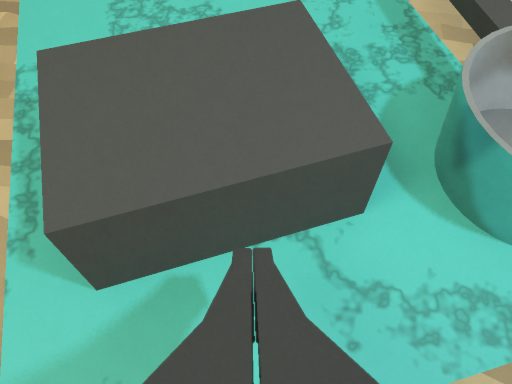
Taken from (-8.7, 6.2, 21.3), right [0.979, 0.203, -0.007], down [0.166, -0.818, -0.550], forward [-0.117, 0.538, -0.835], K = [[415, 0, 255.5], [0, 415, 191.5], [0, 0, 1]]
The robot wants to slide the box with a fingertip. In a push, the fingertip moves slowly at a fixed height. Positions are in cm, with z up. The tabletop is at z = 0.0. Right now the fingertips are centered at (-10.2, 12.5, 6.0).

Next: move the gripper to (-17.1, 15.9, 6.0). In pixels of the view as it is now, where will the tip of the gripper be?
(120, 171)

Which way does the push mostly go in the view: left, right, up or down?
left

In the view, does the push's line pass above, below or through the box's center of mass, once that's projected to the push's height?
Below it

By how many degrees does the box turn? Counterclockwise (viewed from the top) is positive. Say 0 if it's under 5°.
-20
